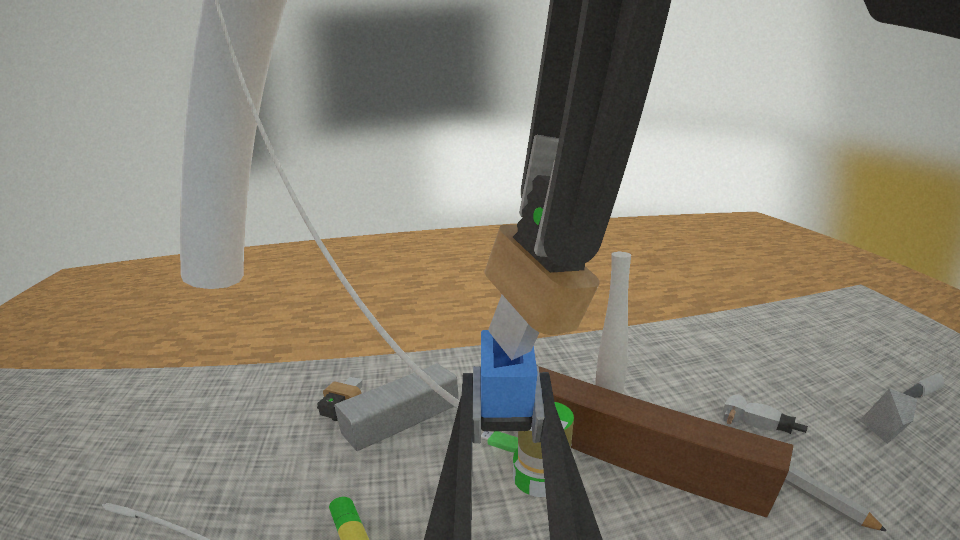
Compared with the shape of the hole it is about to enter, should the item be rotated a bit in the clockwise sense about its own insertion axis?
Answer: Yes

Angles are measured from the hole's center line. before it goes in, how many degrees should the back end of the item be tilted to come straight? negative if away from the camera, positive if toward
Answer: +2.7°

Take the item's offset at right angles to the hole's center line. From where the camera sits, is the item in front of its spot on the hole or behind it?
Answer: in front

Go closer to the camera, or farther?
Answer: Farther.

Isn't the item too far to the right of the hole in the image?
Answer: Yes

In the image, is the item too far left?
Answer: No

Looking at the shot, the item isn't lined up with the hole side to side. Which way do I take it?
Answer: Left

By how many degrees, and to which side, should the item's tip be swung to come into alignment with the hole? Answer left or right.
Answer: 16.1 degrees, right

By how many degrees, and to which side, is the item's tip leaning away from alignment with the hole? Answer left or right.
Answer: 16.1 degrees, left
